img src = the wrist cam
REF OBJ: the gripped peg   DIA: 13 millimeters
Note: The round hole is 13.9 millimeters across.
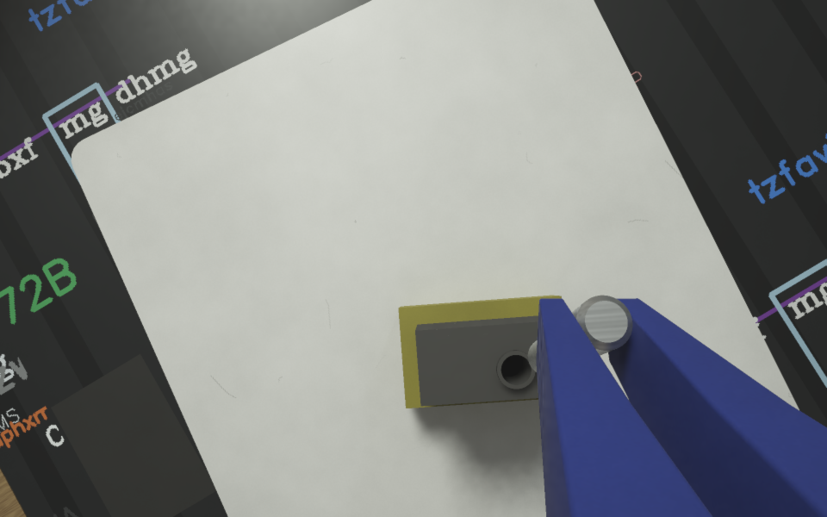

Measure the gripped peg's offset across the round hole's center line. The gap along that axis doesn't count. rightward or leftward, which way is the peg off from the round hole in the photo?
rightward
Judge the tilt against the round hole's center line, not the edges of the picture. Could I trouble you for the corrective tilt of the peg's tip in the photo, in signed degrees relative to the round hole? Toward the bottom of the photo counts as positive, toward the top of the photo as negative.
-12°
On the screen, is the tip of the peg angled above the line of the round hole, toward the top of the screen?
No
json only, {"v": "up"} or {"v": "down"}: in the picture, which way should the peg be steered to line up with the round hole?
{"v": "down"}
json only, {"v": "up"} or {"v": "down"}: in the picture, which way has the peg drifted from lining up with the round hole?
{"v": "up"}
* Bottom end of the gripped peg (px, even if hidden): [545, 357]
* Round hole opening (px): [516, 369]
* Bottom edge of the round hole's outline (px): [516, 385]
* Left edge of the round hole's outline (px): [501, 369]
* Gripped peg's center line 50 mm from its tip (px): [577, 338]
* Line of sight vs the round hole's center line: 11°
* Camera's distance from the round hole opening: 30.1 cm
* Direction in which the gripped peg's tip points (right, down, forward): [0.04, 0.25, 0.97]
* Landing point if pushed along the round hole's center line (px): [518, 340]
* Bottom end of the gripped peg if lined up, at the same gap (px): [543, 396]
